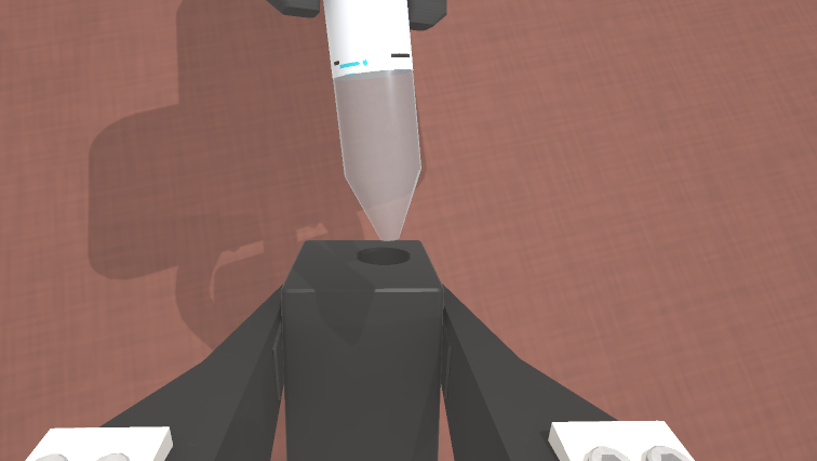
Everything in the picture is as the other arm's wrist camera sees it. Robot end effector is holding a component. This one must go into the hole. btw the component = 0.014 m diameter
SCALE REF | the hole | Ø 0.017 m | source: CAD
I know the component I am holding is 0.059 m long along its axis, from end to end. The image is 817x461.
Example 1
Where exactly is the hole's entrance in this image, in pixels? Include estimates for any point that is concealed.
(383, 255)
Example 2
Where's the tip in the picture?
(389, 238)
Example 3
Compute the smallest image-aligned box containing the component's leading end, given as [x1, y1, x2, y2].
[380, 235, 399, 241]
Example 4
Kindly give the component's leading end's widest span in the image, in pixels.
19 px
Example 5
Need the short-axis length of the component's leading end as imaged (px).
5 px
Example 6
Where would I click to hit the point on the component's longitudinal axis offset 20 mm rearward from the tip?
(378, 130)
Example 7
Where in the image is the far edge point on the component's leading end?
(389, 235)
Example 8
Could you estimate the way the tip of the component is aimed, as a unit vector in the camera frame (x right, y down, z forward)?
[0.11, 0.98, 0.18]
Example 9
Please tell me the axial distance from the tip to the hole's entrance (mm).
19.0 mm
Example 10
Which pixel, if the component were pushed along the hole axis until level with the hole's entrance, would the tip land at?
(388, 333)
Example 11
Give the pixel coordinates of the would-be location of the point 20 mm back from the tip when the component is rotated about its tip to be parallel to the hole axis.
(391, 129)
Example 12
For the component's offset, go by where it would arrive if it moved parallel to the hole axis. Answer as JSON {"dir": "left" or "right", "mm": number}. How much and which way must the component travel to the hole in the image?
{"dir": "left", "mm": 1.5}
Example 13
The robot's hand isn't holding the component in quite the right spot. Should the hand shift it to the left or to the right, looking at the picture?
It should shift it to the left.
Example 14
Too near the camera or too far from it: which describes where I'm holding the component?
Too near the camera.
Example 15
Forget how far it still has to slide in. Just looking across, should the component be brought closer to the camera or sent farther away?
farther away
